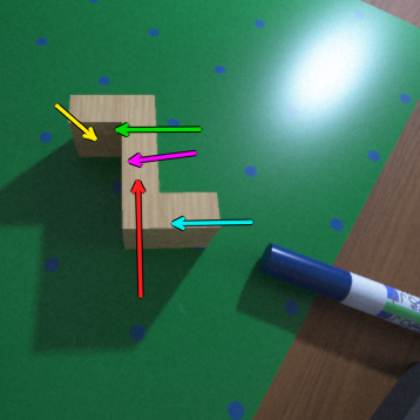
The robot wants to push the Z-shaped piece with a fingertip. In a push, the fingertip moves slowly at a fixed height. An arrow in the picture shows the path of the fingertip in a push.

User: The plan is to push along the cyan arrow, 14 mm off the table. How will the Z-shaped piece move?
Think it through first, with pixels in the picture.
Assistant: The push goes from [251, 222] to [173, 223].
In the picture, it goes mostly left.
The center of mass is at [139, 172].
The push's line passes below the center of mass.
Pushing left, below the center of mass, turns it clockwise.
Answer: It slides, and turns clockwise by about 20° (seen from above).
